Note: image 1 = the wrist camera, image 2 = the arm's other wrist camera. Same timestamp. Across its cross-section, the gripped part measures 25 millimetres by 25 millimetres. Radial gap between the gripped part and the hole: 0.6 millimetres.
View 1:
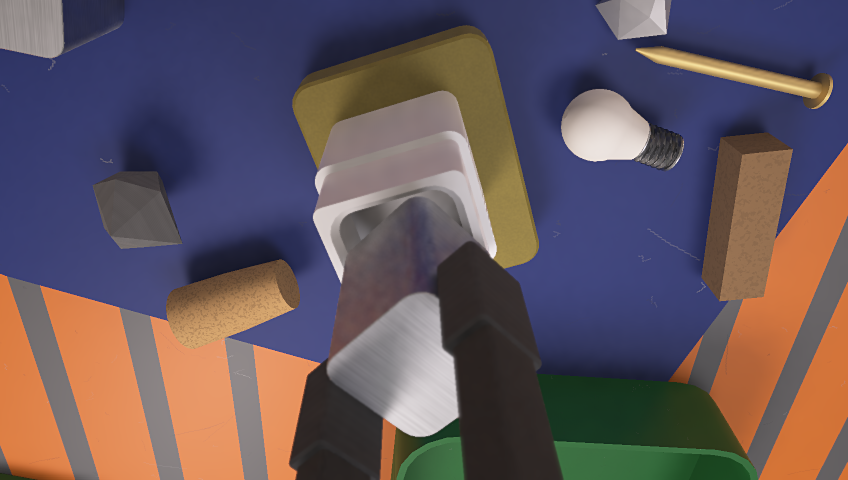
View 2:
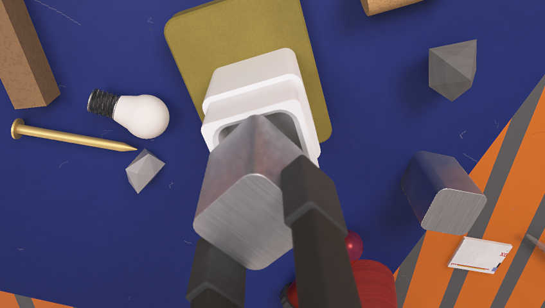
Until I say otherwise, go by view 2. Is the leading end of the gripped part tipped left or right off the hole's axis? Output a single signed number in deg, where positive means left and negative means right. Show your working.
Leading end at (256, 157)
30 mm back along its center line: (255, 214)
If it were straight, that would be at (255, 215)
The difference has a component of 0.1 px right
At about 3.73 px/mm, that's 0.1 / 3.73 = 0.0 mm
Its rear end leans asin(0.0 / 30) = 0° that way
Answer: 0
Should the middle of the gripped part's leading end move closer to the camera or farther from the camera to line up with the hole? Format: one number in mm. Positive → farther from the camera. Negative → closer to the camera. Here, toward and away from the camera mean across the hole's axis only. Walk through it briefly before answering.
View 2: leading end at (256, 157), hole at (263, 155)
View 1: leading end at (418, 261), hole at (408, 255)
Let g be the gap along the axis, d the offset away from view 2's camera, and s the offset to the right in view 2
s ≈ -2.1 mm
In view 2 it looks 0.9 mm out along the axis: 0.51 g + 0.86 d + 0.01 s = 0.9
In view 1 it looks 1.3 mm out along the axis: 0.51 g - 0.86 d - 0.02 s = 1.3
Solving: g = 2.1 mm, d = -0.2 mm
Answer: 0.2
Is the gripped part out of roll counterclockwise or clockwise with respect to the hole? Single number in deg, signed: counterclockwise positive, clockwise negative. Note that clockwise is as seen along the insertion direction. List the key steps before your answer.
Across its leading end, its midline runs from (229, 134) to (283, 179)
Matched to the hole, that would run from (244, 125) to (268, 187)
So it's rolled about 28° counterclockwise
Answer: 28
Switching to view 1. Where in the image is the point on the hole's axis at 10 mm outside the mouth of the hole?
(408, 280)
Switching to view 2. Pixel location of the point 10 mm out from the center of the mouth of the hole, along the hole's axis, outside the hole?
(263, 171)
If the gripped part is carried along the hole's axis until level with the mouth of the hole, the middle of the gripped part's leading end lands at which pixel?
(257, 154)
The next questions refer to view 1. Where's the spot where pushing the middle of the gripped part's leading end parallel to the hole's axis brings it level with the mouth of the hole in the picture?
(418, 256)
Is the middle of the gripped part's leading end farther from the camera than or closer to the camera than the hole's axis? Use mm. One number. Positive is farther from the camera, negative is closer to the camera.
0.3
